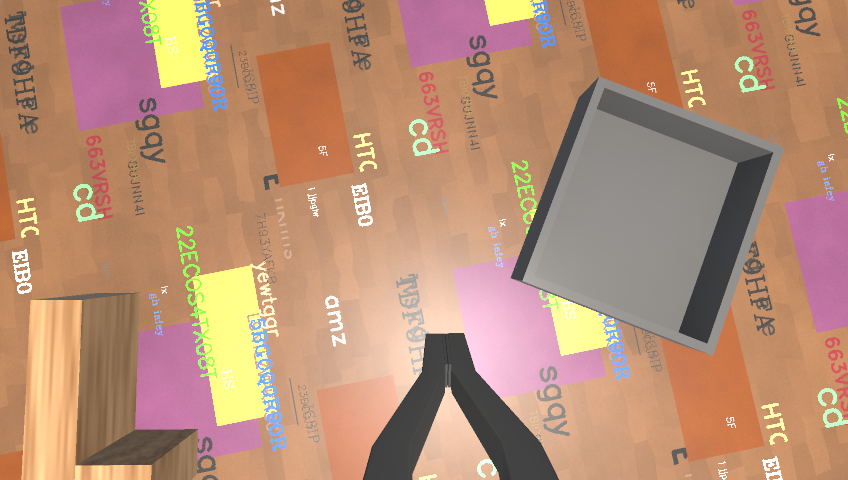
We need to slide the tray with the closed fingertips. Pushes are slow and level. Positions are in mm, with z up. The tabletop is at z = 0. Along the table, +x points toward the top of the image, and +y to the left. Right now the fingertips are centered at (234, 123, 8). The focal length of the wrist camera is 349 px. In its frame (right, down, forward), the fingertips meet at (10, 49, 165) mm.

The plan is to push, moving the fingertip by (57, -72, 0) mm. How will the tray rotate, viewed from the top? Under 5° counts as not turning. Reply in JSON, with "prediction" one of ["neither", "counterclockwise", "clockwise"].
{"prediction": "clockwise"}

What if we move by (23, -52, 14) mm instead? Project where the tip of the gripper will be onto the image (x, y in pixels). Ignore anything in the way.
(564, 298)

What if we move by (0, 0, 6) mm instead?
(445, 347)
